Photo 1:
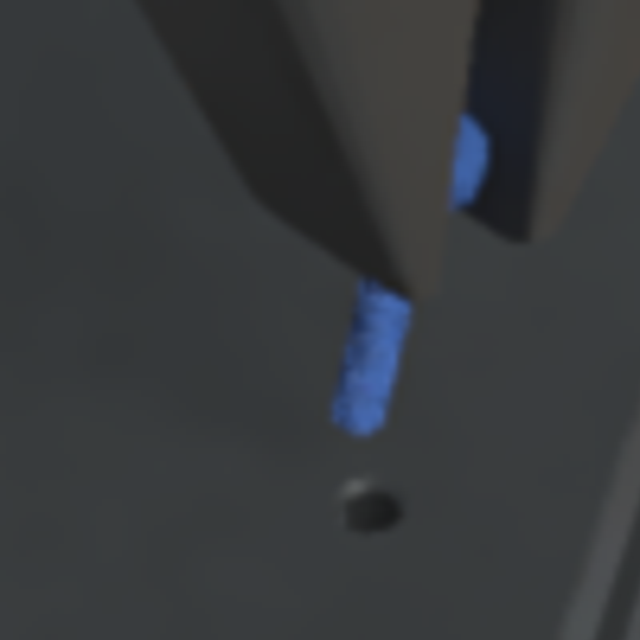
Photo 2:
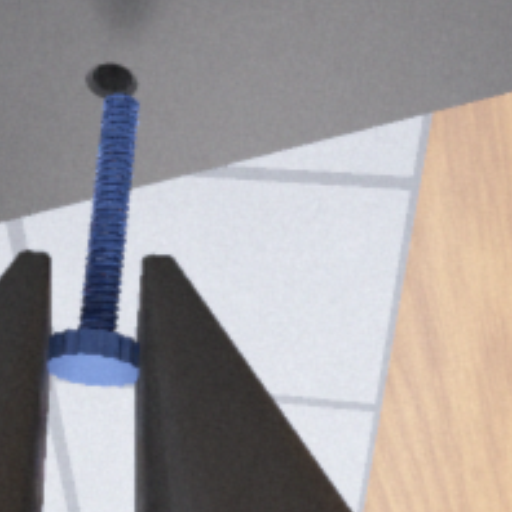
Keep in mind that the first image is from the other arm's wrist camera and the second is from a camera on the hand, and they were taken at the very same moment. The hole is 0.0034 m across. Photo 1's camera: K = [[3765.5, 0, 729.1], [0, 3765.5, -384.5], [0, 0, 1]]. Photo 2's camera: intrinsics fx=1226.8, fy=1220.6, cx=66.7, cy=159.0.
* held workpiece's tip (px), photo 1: (357, 414)
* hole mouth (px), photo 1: (369, 505)
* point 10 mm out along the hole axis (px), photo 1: (362, 373)
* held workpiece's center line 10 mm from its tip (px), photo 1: (384, 298)
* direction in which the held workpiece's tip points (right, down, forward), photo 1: [-0.21, 0.77, 0.60]
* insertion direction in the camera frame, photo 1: [-0.01, 0.86, 0.51]
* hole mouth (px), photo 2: (111, 82)
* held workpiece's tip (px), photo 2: (121, 102)
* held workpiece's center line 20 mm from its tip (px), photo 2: (97, 335)
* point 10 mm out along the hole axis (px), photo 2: (93, 169)
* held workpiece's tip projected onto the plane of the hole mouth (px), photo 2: (129, 64)
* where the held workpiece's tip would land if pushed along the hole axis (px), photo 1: (360, 472)
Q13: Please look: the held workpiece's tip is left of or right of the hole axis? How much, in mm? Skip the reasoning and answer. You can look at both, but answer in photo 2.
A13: right, 1.1 mm
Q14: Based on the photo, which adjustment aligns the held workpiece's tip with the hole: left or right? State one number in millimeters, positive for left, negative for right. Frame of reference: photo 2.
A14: 1.1
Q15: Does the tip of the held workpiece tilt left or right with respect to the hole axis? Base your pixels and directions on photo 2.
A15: left
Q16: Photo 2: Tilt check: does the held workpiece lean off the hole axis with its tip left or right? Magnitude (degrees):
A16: left, 4.6 degrees
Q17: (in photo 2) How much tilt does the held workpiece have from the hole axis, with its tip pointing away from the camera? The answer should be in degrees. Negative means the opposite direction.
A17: -12.8
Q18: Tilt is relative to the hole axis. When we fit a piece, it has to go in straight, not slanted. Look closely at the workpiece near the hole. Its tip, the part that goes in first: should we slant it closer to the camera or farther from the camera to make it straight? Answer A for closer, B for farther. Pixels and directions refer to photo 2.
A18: B
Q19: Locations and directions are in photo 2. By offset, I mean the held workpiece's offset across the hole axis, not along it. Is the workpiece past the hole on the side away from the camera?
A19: No
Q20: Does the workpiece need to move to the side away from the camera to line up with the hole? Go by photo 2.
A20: Yes
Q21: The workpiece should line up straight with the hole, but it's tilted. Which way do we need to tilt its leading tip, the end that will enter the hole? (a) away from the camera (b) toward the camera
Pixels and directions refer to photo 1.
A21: b
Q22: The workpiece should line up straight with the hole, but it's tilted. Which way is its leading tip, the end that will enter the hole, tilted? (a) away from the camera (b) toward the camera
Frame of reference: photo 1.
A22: a
